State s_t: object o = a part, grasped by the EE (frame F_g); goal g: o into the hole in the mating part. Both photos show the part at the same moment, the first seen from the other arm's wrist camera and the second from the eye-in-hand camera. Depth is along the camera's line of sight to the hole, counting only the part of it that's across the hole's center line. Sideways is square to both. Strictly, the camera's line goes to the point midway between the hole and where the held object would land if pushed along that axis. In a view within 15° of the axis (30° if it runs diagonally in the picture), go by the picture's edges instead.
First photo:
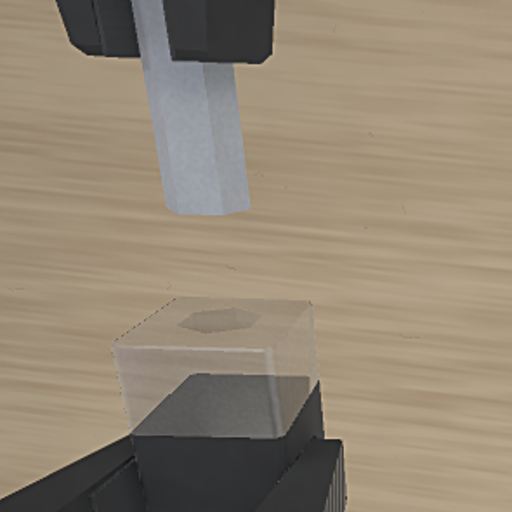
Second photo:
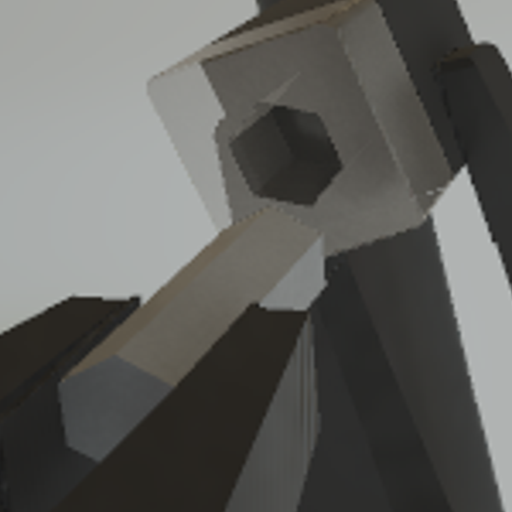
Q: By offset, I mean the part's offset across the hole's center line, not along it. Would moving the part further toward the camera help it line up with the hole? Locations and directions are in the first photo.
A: No

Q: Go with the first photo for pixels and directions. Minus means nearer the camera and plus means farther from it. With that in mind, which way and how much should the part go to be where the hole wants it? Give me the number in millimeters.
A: +7.3 mm

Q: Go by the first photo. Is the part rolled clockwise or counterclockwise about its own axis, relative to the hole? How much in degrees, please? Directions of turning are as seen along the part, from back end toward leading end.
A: Clockwise, 22 deg
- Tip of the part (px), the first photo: x=209, y=208
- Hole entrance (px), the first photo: x=220, y=320
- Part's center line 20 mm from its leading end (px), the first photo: x=188, y=64
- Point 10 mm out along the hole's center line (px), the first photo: x=212, y=263
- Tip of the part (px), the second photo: x=275, y=257
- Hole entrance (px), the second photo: x=285, y=155
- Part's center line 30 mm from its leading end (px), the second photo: x=159, y=380
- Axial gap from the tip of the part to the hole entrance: 20.3 mm
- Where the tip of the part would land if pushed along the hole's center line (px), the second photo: x=333, y=195
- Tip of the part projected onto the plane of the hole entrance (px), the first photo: x=227, y=333
